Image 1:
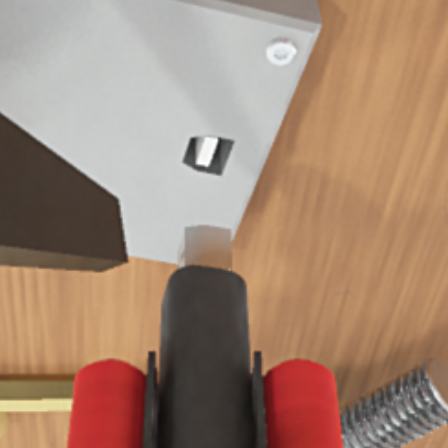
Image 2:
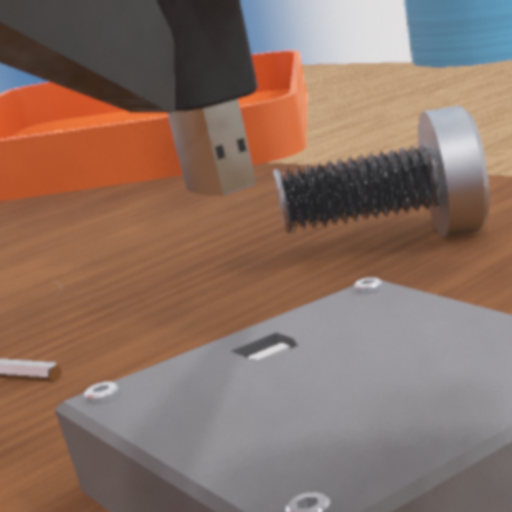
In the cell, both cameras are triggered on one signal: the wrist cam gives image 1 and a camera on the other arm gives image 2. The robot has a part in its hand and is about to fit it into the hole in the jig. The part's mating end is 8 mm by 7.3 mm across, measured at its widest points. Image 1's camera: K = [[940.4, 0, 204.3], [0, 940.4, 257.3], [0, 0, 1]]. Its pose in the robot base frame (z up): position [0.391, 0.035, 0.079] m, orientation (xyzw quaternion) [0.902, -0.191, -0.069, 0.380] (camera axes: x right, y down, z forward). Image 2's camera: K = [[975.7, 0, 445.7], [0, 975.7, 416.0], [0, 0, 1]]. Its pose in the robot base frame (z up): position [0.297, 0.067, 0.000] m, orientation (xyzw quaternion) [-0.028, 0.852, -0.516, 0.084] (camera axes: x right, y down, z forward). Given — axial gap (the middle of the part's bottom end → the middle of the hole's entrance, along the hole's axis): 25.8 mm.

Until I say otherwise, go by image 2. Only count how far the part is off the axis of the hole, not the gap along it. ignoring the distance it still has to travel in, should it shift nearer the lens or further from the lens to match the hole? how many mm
further from the lens, 2.8 mm

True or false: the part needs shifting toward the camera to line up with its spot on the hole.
False

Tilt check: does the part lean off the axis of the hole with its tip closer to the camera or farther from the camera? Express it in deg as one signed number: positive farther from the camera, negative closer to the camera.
1.8

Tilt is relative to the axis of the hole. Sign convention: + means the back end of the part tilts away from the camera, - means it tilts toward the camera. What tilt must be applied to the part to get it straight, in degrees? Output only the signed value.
+1.8

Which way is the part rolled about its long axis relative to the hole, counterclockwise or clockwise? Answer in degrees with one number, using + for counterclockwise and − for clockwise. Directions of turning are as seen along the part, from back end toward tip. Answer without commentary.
2.5

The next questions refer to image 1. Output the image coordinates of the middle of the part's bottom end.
(203, 242)

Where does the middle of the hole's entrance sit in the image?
(207, 154)

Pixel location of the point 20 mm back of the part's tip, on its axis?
(203, 334)

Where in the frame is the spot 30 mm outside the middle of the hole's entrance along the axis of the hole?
(211, 272)

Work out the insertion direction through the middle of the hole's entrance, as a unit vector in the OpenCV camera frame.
[-0.02, -0.71, 0.70]

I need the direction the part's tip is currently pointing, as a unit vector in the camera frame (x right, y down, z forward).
[-0.01, -0.69, 0.72]

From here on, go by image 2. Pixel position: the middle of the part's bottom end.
(225, 187)

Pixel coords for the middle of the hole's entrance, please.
(267, 346)

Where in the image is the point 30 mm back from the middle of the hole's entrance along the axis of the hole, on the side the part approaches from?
(225, 152)

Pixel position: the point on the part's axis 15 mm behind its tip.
(199, 76)

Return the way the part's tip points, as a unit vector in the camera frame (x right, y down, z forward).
[0.12, 0.87, 0.48]

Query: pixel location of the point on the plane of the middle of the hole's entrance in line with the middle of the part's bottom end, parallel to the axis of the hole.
(262, 354)

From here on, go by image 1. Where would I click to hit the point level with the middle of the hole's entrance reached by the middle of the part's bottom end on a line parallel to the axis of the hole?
(200, 142)
